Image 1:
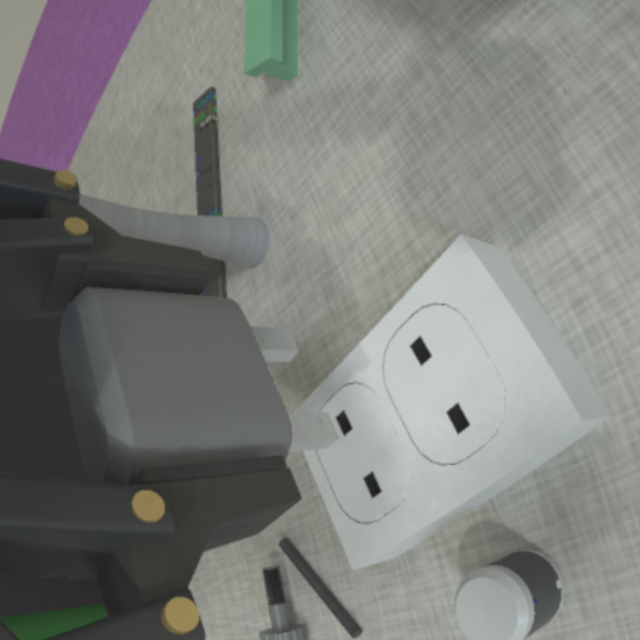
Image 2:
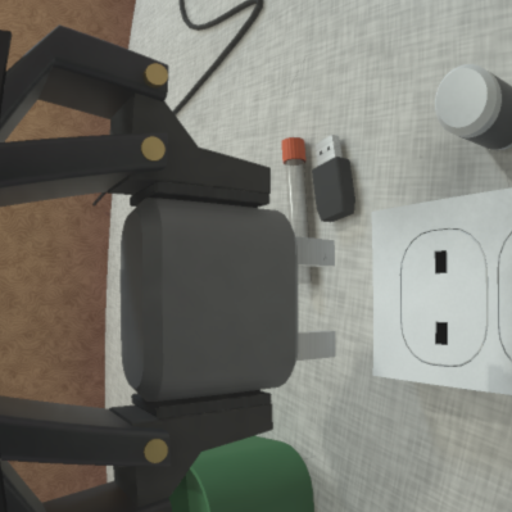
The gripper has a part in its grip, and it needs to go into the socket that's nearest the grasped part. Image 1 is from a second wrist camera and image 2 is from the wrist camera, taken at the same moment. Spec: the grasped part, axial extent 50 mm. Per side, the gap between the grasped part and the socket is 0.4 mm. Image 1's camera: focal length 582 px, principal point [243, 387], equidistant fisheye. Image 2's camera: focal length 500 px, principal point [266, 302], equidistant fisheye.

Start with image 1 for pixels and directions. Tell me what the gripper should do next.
It's lined up and straight, so guide it straight in.
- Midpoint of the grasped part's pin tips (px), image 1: [309, 385]
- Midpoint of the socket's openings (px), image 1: [439, 383]
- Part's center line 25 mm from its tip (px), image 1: [209, 387]
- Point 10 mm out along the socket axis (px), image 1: [416, 384]
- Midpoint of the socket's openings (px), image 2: [441, 297]
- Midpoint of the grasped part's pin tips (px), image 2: [331, 298]
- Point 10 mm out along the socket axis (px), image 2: [421, 297]
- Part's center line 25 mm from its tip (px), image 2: [243, 299]
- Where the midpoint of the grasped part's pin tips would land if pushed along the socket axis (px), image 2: [442, 297]
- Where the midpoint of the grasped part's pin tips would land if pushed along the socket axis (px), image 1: [438, 384]
